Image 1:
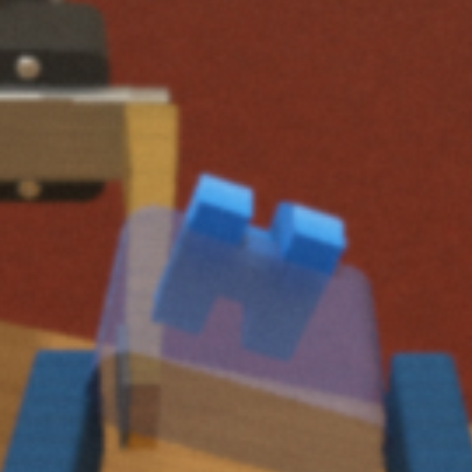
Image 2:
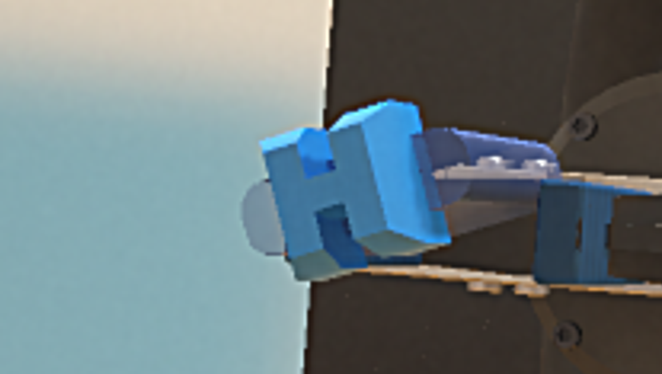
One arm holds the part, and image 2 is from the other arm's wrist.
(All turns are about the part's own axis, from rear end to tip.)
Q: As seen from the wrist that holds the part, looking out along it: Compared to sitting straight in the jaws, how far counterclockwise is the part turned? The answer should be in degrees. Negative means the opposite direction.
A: -20
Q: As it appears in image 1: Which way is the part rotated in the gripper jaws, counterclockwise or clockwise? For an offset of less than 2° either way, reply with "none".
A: Clockwise
